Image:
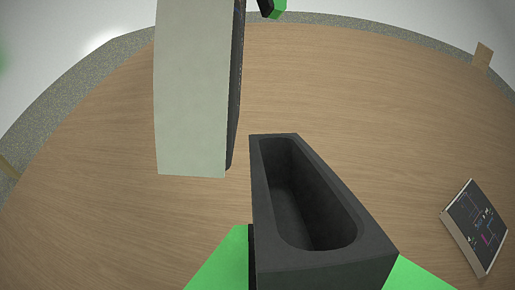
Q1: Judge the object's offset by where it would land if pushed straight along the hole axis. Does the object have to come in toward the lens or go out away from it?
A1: in
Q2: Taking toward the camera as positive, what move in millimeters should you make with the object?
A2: 5.6 mm
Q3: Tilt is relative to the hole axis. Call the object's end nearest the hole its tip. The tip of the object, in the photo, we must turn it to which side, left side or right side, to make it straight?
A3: right
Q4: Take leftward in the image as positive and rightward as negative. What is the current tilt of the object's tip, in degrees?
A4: 7°
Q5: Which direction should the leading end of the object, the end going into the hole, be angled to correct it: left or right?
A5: right
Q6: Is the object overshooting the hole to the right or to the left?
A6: left
